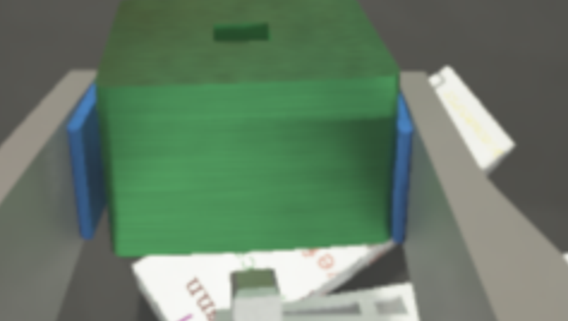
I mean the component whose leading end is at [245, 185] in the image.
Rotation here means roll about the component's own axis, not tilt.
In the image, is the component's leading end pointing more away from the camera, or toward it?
Away

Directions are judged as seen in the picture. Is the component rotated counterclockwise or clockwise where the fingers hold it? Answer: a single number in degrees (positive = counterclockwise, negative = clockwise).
5.9

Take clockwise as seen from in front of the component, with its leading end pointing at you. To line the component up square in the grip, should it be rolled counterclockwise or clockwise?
Counterclockwise
